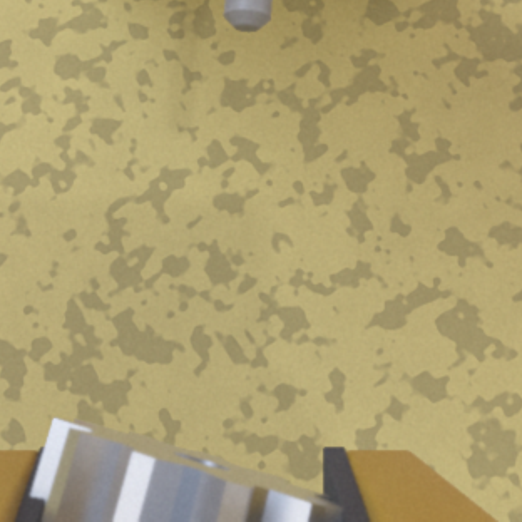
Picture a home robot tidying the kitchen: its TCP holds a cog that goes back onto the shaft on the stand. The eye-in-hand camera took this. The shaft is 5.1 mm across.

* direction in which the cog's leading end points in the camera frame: [0.27, -0.92, 0.29]
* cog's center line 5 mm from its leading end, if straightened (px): [196, 519]
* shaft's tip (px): [246, 28]
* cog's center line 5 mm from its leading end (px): [187, 517]
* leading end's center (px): [201, 461]
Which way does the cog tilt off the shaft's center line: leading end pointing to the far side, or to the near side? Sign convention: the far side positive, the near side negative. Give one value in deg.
-1
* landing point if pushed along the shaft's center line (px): [239, 27]
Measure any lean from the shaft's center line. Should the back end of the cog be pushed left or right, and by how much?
Right, 10°
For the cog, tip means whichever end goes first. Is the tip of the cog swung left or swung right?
It's swung right.
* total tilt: 10°
